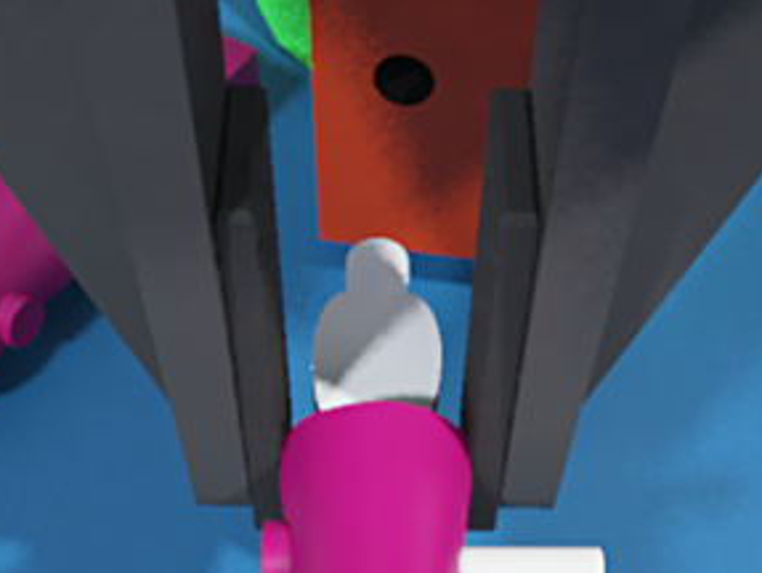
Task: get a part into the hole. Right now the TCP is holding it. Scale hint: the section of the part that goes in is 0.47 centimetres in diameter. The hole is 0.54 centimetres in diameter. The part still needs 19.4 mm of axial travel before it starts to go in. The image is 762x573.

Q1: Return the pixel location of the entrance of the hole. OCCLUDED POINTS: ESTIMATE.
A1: (403, 80)

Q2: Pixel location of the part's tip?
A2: (377, 259)

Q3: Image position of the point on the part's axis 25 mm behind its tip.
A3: (375, 532)

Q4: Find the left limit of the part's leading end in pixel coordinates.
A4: (347, 255)

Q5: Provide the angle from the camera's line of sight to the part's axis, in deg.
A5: 46 deg

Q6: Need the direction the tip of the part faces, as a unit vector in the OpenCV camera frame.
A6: [0.00, -0.85, 0.52]

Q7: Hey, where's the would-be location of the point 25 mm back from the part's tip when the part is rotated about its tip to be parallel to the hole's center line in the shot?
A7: (318, 531)

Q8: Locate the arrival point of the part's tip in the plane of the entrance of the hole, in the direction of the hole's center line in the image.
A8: (414, 89)

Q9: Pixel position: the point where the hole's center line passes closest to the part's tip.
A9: (365, 250)

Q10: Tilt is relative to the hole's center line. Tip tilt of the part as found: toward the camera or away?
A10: As found, the tip is tilted 2° away from the camera.

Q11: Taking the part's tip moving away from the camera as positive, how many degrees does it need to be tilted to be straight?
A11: -2°

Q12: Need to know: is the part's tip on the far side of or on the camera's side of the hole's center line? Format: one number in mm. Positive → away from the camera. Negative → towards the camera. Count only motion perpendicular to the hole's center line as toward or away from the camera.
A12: 0.7

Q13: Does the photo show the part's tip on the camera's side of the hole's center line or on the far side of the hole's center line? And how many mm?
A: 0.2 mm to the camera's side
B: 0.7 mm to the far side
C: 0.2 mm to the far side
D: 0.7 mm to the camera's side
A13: B

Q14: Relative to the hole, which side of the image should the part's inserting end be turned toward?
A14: Right

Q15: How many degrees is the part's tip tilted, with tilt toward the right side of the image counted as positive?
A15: -9°
